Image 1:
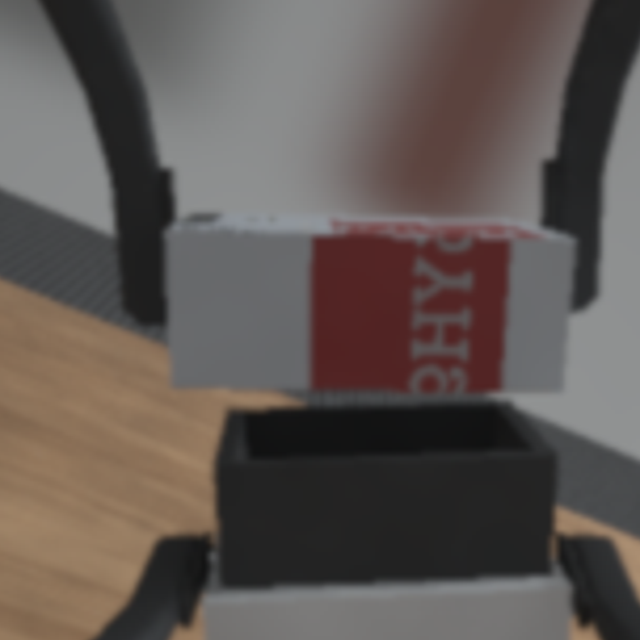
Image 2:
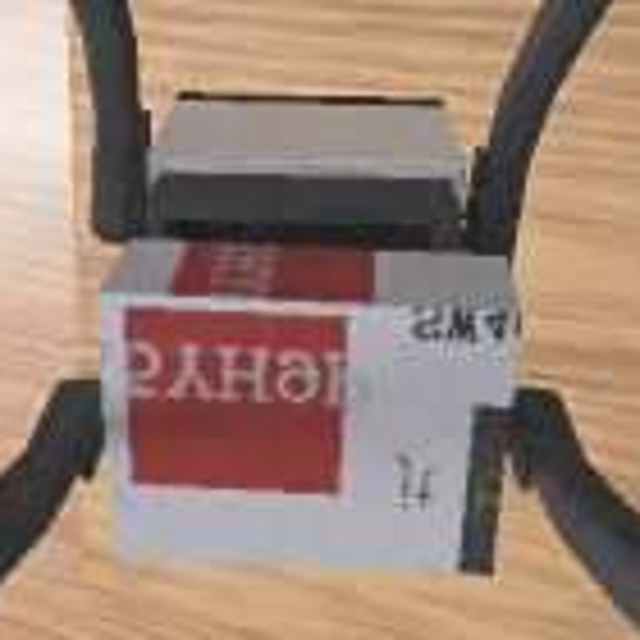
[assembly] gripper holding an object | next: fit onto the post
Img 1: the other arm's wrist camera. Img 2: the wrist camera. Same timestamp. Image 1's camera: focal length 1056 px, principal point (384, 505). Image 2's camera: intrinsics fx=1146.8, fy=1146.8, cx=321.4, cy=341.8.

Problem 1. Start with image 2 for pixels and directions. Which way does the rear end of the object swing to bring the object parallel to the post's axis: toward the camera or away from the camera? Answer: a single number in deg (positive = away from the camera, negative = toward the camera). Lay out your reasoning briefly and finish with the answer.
If it were straight, the object would be seen about 26° from end-on
It's seen about 26° from end-on
Its rear end leans 26 - 26 = 0°
Final answer: 0
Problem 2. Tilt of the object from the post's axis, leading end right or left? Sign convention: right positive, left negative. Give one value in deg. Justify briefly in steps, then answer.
Leading end at (312, 372)
10 mm back along its center line: (308, 408)
If it were straight, that would be at (311, 408)
The difference has a component of 3.1 px left
At about 8.25 px/mm, that's 3.1 / 8.25 = 0.4 mm
Its rear end leans asin(0.4 / 10) = 2° that way, so its leading end points right
Final answer: 2
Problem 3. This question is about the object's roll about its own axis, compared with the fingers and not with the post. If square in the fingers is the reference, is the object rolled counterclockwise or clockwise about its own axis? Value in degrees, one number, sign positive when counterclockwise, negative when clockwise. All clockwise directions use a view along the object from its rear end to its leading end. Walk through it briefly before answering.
Across its leading end, its midline runs from (134, 363) to (492, 381)
Square in the fingers, that would run from (134, 365) to (492, 379)
So it's rolled about 1° clockwise
Final answer: -1
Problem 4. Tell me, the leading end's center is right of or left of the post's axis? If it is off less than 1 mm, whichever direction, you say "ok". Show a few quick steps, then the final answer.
Leading end at (312, 372), post at (301, 314)
Gap along the axis ≈ 7.7 mm
Pushed straight on, it lands at (313, 347)
Its miss has a component of 13.5 px right
Scale that way ≈ 7.44 px/mm
Offset = 13.5 / 7.44 = 1.8 mm
Final answer: Right
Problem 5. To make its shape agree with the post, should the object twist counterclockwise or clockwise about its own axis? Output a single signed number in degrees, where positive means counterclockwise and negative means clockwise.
1
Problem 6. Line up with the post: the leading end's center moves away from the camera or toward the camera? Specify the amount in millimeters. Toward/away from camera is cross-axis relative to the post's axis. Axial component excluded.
Toward, 4.8 mm
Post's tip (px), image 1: (377, 429)
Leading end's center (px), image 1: (361, 364)
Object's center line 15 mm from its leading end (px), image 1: (364, 249)
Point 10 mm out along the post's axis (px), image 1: (377, 354)
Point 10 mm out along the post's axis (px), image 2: (299, 345)
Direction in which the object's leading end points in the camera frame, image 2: [0.05, -0.41, 0.91]
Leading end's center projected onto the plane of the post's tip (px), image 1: (362, 420)
